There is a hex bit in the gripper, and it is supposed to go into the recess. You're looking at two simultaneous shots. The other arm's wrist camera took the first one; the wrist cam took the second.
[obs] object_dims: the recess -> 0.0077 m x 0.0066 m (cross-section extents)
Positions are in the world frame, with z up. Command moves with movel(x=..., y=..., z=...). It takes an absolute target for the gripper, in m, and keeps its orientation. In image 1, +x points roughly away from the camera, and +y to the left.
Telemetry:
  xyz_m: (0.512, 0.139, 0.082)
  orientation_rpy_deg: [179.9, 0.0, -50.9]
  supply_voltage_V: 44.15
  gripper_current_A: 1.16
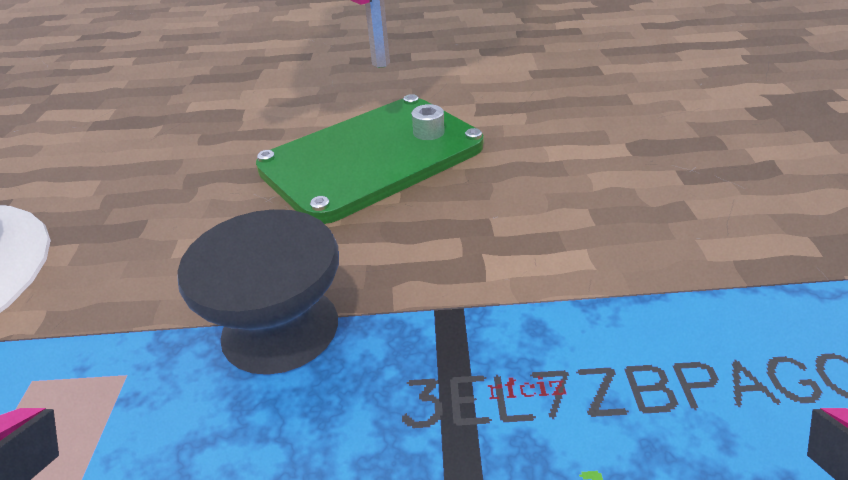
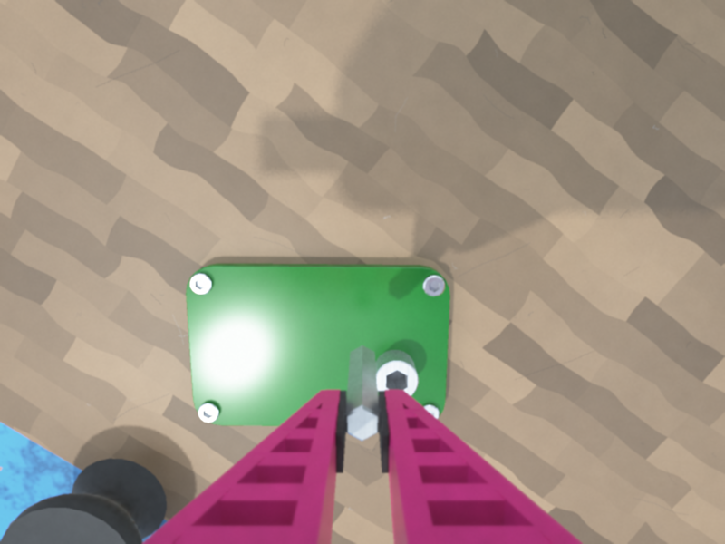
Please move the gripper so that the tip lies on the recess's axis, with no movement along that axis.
movel(x=0.507, y=0.122, z=0.082)
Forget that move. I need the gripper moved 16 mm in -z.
movel(x=0.512, y=0.139, z=0.066)
